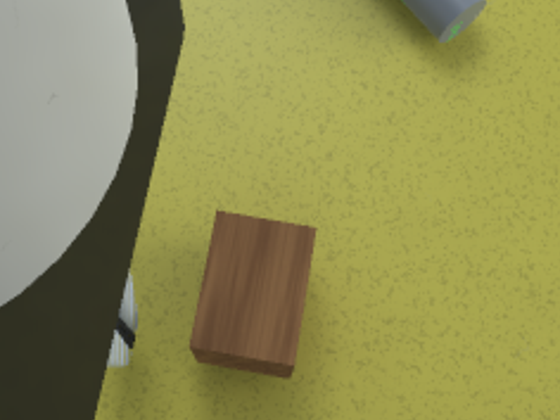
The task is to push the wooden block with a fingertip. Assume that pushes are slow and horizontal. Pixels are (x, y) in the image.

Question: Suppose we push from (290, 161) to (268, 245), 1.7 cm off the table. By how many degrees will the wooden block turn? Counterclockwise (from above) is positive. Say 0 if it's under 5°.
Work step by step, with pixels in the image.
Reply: In the image, it goes mostly down.
The center of mass is at (254, 297).
The push's line passes through the center of mass.
Pushing down, through the center of mass, slides it with almost no turn.
Answer: 0
